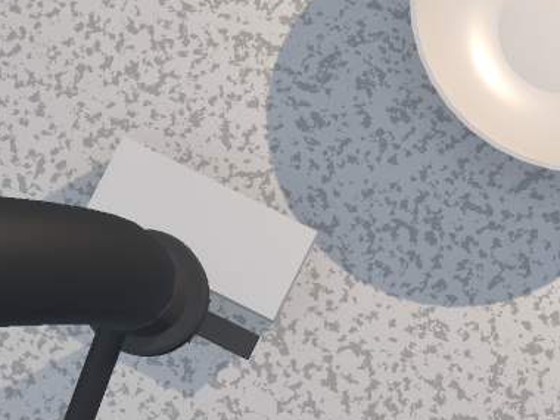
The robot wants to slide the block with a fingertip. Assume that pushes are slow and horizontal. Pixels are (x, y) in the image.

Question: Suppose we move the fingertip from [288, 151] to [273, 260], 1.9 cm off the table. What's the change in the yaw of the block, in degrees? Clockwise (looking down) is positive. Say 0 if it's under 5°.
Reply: 22
